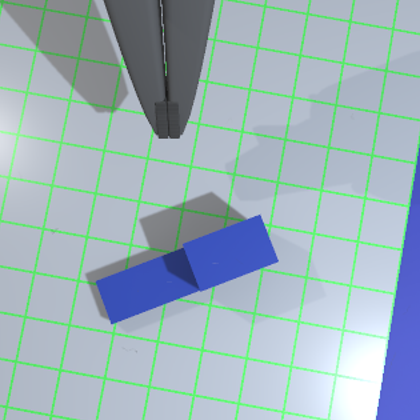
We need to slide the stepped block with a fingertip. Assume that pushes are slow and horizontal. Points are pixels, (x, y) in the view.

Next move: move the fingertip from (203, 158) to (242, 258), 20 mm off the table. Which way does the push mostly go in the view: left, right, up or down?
down

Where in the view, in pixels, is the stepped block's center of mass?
(206, 263)

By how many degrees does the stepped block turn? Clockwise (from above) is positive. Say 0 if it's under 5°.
27
